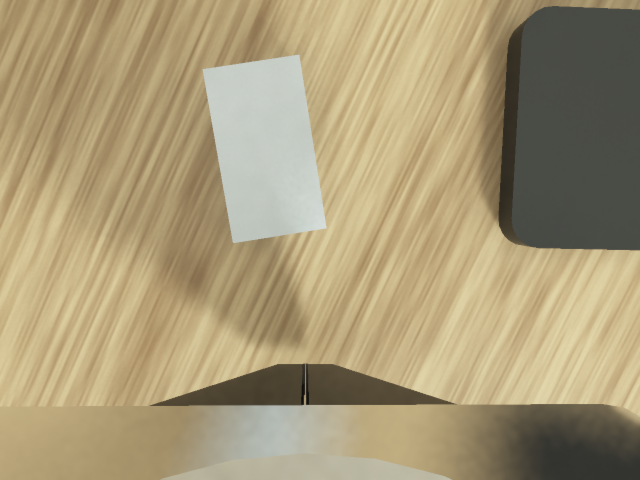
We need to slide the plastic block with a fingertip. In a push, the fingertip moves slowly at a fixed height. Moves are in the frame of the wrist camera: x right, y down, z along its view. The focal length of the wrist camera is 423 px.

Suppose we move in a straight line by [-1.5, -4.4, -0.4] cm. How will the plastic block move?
It slides, and turns clockwise by about 10° (seen from above).
